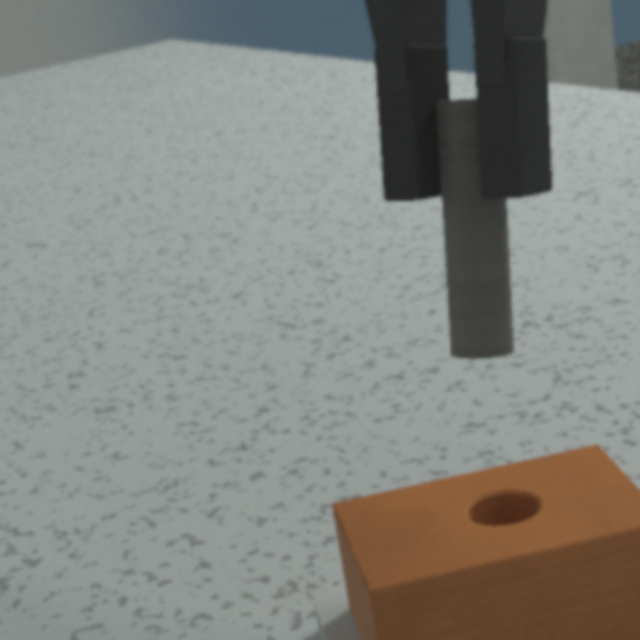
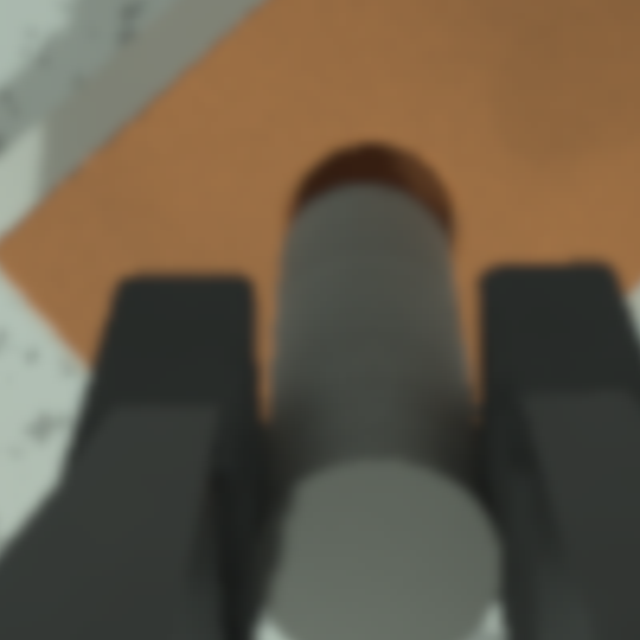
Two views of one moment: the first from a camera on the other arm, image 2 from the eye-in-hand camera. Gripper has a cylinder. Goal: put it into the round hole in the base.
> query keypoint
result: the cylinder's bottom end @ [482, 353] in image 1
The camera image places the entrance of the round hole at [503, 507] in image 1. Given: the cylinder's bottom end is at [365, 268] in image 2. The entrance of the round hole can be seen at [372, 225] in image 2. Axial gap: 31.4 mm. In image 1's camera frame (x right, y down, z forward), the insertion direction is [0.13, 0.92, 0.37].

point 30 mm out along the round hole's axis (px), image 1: [484, 359]
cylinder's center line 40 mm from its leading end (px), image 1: [470, 128]
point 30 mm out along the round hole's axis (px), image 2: [365, 272]
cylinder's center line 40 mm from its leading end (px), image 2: [375, 524]
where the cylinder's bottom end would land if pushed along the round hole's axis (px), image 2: [372, 219]
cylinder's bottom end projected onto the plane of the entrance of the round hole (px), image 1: [501, 508]

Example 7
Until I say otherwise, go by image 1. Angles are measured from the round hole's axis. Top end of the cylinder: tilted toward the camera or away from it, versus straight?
Away

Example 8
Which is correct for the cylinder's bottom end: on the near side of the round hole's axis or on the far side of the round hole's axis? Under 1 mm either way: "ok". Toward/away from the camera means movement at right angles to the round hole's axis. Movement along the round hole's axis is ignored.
ok

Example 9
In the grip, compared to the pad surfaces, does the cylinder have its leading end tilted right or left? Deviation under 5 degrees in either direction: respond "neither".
neither

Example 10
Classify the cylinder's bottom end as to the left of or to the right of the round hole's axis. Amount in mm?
0 mm
